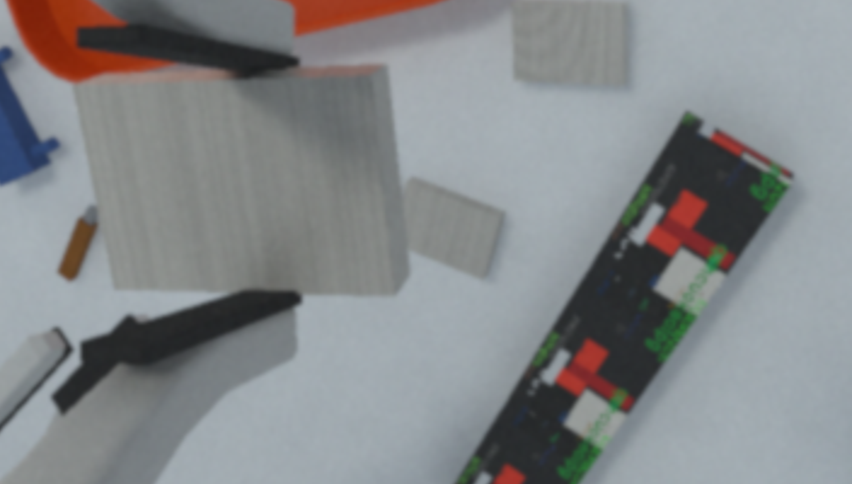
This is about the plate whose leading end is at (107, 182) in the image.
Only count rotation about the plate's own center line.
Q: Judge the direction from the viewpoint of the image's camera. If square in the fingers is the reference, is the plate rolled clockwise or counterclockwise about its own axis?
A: counterclockwise

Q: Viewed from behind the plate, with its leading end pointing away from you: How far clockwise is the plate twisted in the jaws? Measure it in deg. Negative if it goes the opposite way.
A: -16

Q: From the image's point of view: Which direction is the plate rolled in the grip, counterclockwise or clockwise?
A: counterclockwise
